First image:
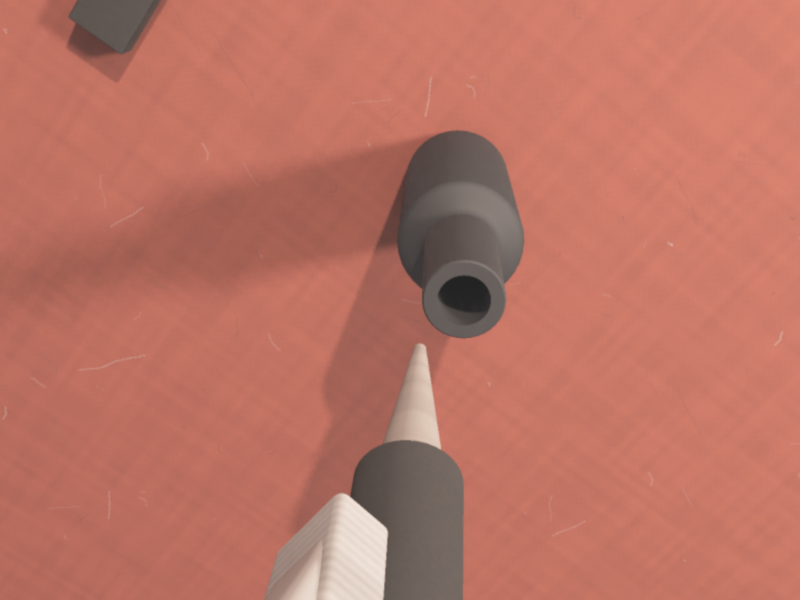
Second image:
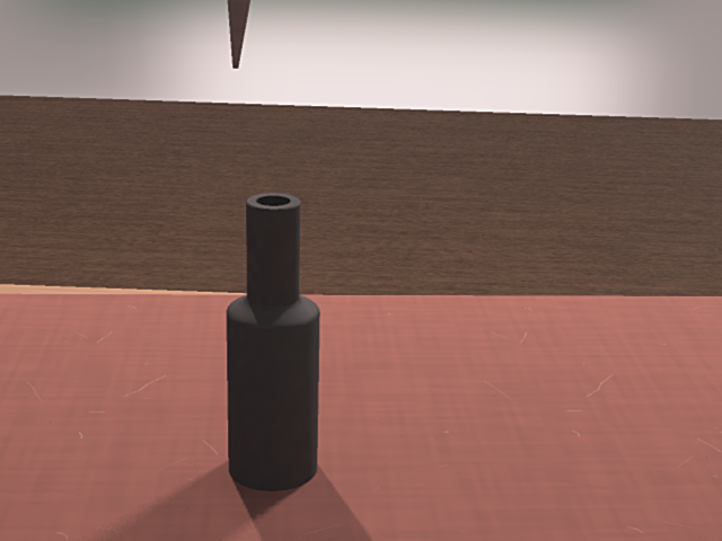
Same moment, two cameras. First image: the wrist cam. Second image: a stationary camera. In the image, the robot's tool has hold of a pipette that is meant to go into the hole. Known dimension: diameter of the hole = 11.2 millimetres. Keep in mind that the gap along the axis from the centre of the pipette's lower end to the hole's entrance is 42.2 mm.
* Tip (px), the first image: (419, 348)
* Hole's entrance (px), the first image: (464, 300)
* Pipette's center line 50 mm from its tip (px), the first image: (400, 581)
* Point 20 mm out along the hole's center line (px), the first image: (466, 340)
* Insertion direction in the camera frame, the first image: [0.04, -0.37, 0.93]
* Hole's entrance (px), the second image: (273, 200)
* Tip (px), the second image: (235, 67)
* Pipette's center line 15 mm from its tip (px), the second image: (237, 19)
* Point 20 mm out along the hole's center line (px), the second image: (273, 139)
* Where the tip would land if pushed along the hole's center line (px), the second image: (236, 198)
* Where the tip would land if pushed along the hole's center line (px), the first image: (424, 261)
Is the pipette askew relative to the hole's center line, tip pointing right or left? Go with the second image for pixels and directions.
Left
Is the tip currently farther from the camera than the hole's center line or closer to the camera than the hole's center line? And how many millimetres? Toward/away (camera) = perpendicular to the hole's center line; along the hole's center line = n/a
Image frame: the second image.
Farther, 1.8 mm
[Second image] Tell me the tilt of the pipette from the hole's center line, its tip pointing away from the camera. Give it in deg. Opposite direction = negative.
+7
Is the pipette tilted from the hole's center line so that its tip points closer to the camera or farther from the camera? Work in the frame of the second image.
Farther
